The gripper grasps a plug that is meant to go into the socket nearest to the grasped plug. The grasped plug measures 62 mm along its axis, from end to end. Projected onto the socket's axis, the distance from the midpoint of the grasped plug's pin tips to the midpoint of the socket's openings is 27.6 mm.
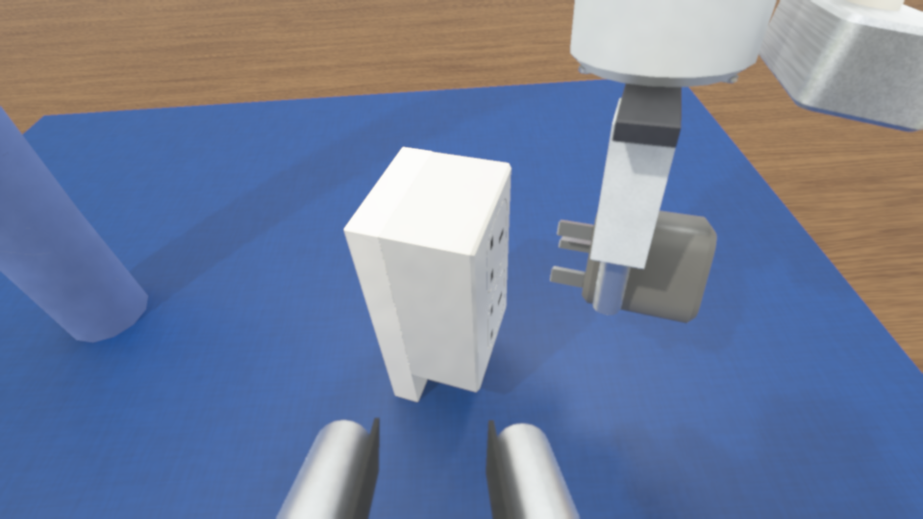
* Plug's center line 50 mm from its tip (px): (672, 265)
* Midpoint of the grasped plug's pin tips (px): (557, 245)
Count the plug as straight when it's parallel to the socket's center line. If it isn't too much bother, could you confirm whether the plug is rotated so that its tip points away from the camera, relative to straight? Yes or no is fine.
Yes
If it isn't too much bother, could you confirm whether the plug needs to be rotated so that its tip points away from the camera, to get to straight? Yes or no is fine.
No
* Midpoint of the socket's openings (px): (497, 246)
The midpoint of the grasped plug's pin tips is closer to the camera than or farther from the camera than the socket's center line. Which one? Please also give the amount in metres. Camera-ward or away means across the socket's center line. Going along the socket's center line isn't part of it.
Unclear from this view: probably between 0.0010 m farther and 0.0130 m farther. A closer look or another angle would help.
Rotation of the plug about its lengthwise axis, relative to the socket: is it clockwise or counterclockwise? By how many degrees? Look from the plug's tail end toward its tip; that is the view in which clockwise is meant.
Clockwise, 28°
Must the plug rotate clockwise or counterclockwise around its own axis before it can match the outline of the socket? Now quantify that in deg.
Counterclockwise, 28°
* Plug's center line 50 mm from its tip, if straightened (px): (670, 266)
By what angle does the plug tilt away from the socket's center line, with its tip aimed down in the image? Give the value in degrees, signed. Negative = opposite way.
1
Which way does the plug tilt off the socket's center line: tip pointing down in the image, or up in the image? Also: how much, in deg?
Down, 1°
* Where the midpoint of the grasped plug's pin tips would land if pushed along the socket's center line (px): (500, 235)
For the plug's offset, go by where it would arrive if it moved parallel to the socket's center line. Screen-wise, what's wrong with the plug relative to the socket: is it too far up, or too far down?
It's too far up on the screen.
